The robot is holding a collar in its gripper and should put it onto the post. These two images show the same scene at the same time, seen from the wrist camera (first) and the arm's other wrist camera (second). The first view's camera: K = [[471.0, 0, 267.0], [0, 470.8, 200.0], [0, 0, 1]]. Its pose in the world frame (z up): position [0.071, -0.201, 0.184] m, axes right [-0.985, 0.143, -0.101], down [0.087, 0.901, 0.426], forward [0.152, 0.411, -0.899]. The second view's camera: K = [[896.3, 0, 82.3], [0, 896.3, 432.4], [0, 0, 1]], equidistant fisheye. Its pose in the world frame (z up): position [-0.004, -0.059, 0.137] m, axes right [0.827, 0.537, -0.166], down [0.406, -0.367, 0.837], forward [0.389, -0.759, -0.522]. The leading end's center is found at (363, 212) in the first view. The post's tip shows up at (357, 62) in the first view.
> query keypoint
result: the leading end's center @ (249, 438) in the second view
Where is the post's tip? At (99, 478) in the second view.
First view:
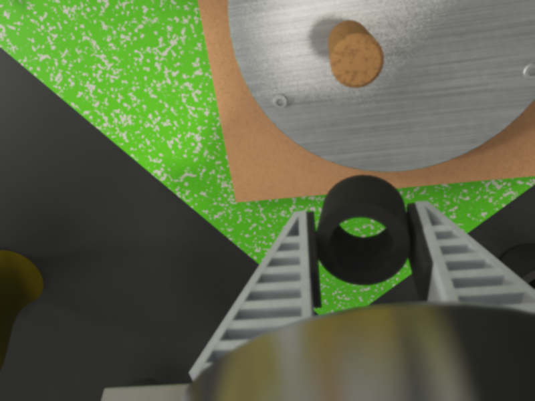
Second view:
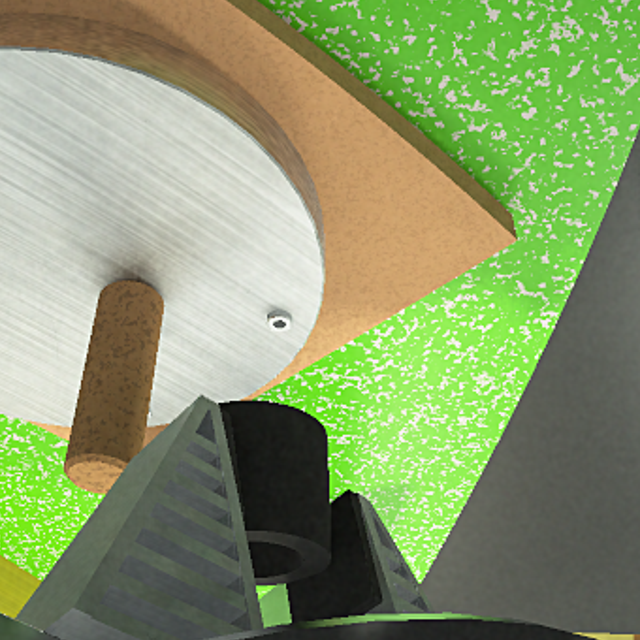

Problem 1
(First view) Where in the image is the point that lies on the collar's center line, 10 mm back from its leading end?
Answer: (362, 229)
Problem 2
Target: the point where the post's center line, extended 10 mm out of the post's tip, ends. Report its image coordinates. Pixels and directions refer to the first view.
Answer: (360, 68)
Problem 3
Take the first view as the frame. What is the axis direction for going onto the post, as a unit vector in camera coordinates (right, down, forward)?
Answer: [0.10, -0.43, 0.90]
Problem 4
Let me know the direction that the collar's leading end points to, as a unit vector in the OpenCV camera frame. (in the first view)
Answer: [0.21, -0.41, 0.89]
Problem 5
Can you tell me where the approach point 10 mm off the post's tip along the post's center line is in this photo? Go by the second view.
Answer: (90, 528)
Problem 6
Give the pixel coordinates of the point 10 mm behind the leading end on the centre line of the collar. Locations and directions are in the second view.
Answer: (248, 503)
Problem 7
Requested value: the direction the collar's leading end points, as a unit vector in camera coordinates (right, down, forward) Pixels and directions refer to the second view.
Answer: [0.09, -0.89, 0.46]
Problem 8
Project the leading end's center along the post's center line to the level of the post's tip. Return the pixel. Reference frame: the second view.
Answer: (253, 395)
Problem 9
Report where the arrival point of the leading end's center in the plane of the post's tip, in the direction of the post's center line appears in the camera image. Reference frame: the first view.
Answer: (361, 200)
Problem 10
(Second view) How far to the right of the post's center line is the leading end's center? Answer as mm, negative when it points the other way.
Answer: 23
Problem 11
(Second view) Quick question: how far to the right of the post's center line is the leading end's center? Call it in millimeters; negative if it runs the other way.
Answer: 23
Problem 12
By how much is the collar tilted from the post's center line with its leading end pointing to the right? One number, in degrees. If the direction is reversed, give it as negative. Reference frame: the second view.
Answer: -4
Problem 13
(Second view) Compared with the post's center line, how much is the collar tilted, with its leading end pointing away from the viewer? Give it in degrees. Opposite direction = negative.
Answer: -5
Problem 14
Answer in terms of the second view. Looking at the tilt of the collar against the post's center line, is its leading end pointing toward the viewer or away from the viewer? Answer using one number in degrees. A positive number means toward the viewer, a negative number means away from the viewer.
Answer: 5
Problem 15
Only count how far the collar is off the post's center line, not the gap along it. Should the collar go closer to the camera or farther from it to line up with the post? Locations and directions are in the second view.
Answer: Farther
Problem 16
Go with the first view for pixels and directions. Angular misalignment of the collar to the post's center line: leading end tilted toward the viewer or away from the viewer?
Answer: Away
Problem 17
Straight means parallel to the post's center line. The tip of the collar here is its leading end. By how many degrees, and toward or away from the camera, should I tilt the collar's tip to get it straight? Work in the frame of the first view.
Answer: 3 degrees, toward the camera.
